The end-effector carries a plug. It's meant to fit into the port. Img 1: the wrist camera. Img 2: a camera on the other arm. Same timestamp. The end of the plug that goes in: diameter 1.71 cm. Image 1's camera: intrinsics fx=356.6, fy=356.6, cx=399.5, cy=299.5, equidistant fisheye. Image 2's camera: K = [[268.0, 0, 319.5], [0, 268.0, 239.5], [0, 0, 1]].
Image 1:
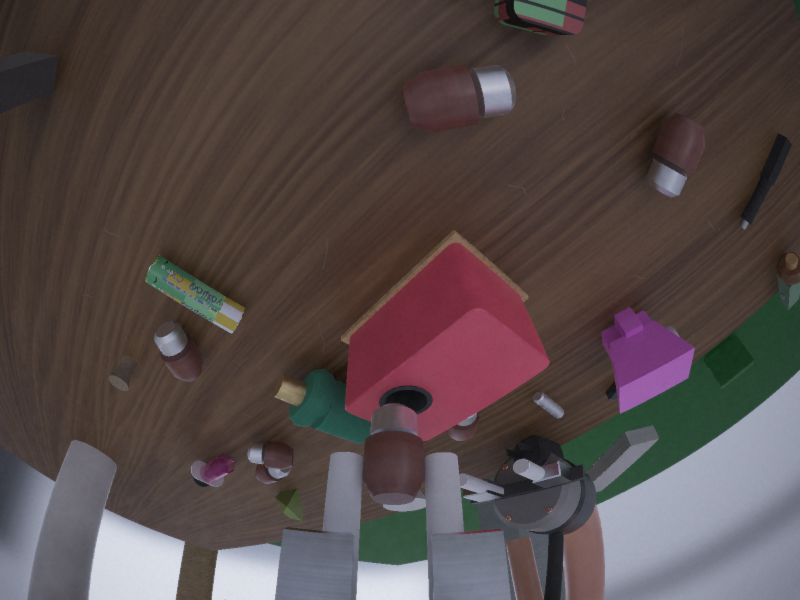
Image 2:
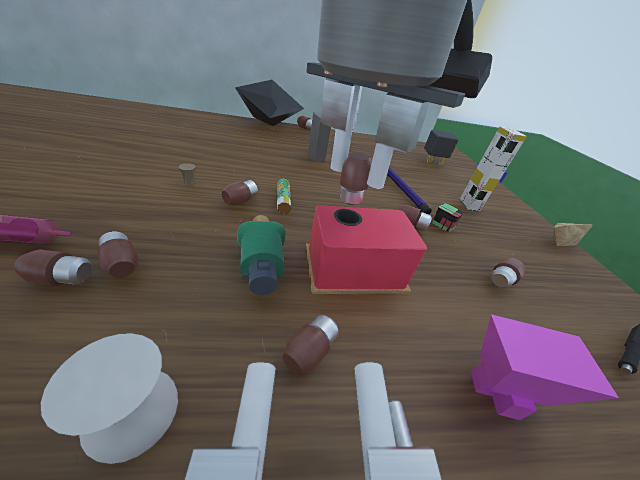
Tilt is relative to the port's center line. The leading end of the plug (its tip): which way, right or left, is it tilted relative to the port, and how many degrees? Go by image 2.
Right, 3°

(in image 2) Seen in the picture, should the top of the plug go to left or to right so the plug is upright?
right

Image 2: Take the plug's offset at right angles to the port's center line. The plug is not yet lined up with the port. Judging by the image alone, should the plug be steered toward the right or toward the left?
Toward the right

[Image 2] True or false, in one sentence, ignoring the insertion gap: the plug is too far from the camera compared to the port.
True, it is too far from the camera.

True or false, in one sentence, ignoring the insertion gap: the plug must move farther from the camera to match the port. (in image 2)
False, it must not move farther from the camera.

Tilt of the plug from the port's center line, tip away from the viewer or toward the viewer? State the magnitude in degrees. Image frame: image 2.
1° toward
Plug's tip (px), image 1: [394, 411]
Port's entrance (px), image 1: [406, 402]
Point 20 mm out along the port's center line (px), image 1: [409, 445]
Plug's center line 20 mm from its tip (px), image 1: [393, 459]
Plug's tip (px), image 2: [350, 201]
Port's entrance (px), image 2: [348, 216]
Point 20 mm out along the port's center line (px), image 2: [354, 193]
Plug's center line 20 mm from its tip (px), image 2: [355, 176]
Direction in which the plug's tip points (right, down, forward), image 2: [-0.11, 0.79, 0.61]
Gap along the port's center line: 8.8 mm
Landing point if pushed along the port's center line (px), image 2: [348, 210]
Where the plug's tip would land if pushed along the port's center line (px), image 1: [393, 393]
